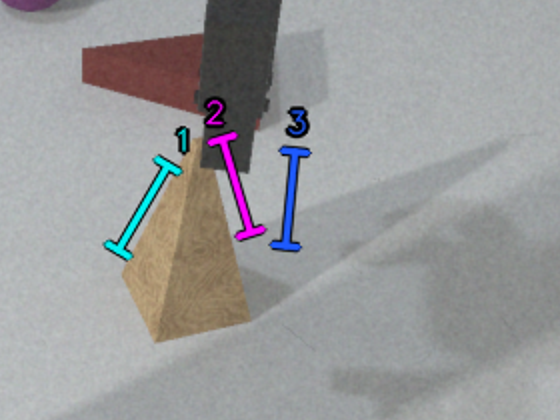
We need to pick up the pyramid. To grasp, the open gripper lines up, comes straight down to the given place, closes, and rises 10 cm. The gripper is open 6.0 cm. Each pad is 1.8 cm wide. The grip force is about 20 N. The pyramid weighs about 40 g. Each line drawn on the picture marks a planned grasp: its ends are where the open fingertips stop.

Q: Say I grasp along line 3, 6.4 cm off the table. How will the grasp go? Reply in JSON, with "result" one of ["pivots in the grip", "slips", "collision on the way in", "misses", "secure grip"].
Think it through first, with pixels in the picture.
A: Open fingertips: (285, 245) and (295, 151)
Way in: clear.
Between the pads: nothing. They close 1.9 cm to the side of it.
Answer: {"result": "misses"}
